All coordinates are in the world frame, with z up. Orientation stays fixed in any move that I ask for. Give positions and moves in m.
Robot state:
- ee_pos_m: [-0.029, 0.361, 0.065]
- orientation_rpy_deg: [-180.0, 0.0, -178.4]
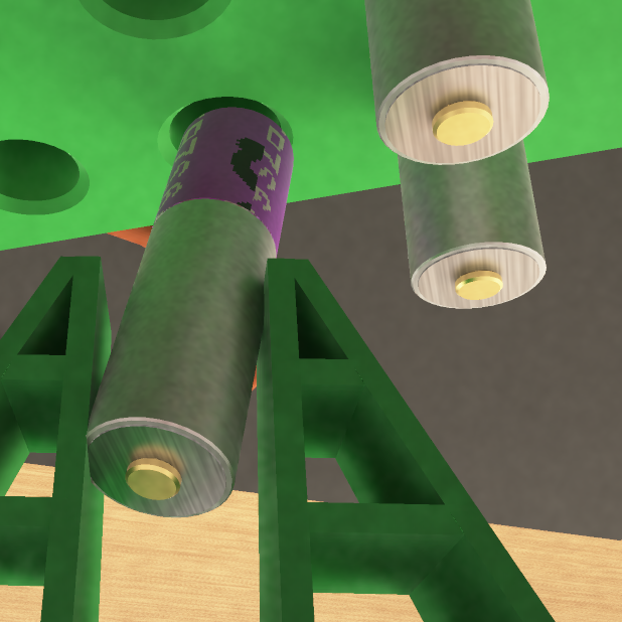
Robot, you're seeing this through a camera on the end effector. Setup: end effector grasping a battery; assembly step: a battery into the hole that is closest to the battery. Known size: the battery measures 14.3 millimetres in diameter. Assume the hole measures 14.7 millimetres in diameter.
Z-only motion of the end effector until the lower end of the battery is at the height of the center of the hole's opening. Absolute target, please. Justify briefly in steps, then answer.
Now at [-0.029, 0.361, 0.065]
Move by [0.000, 0.000, -0.005]
x: -0.029 + 0.000 = -0.029
y: 0.361 + 0.000 = 0.361
z: 0.065 - 0.005 = 0.060
Final answer: [-0.029, 0.361, 0.060]

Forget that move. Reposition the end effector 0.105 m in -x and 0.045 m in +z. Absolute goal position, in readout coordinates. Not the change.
[-0.134, 0.361, 0.110]
